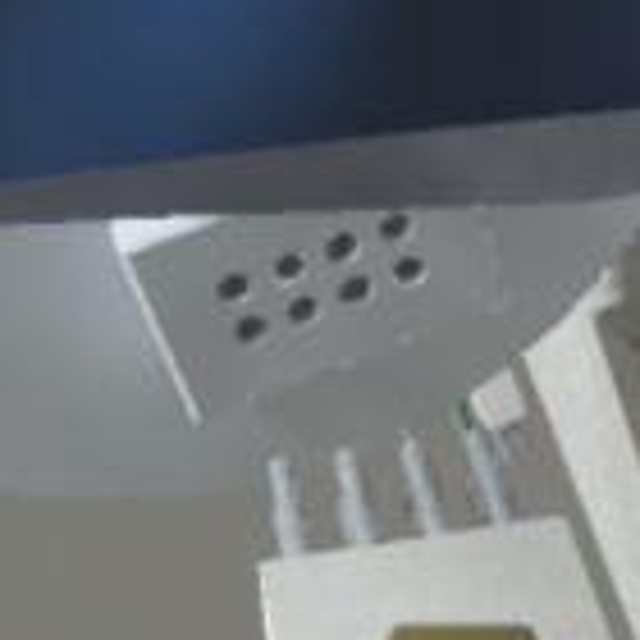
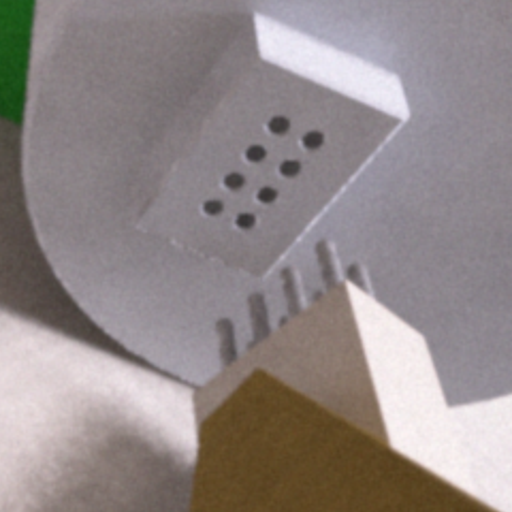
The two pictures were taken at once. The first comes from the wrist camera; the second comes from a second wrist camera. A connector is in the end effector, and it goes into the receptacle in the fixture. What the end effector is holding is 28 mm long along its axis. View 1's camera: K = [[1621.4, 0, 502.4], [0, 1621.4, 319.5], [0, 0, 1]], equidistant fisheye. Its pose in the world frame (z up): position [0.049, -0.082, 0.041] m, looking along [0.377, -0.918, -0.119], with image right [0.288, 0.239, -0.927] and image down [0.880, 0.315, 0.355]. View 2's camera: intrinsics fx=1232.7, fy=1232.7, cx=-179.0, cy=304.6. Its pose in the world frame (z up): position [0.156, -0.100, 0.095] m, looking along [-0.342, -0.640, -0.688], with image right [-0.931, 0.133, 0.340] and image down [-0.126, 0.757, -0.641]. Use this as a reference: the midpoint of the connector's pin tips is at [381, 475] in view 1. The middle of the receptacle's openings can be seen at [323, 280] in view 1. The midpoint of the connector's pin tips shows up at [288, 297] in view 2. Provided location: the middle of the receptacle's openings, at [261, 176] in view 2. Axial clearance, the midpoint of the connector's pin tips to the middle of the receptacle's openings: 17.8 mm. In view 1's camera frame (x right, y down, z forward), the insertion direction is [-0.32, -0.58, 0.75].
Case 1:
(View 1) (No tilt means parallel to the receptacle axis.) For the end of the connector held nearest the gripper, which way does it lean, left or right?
left
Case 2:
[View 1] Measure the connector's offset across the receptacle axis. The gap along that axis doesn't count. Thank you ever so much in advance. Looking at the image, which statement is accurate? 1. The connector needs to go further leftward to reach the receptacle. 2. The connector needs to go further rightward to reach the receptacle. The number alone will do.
2
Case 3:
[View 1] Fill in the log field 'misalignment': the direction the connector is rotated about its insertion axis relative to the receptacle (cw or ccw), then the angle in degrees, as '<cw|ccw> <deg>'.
cw 13
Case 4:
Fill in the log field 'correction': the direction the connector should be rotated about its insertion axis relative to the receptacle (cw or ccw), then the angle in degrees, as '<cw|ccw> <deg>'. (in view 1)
ccw 13
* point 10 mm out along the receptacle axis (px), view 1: [364, 379]
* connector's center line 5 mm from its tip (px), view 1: [399, 543]
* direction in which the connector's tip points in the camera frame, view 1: [-0.24, -0.62, 0.74]
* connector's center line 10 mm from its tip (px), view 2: [305, 379]
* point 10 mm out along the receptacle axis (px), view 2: [271, 245]
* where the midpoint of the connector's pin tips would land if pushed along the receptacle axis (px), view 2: [269, 167]
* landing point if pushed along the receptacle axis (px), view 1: [305, 286]
